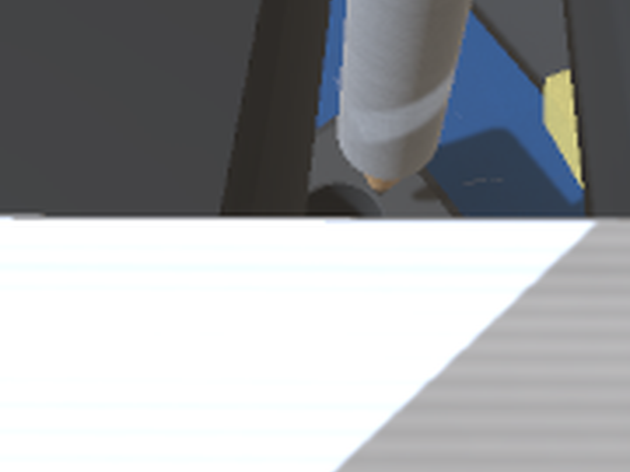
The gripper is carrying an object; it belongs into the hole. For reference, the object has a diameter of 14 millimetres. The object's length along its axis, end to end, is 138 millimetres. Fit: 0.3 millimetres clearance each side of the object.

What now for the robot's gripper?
Swing the object's top 5° left, pivoting on its bottom. Shift the object 7 mm left and 2 mm closer to the camera. Then push it straight in.
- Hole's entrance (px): (336, 228)
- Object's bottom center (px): (379, 190)
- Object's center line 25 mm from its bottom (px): (389, 124)
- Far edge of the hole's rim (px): (330, 183)
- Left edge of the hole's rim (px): (289, 236)
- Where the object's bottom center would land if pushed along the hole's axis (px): (381, 206)
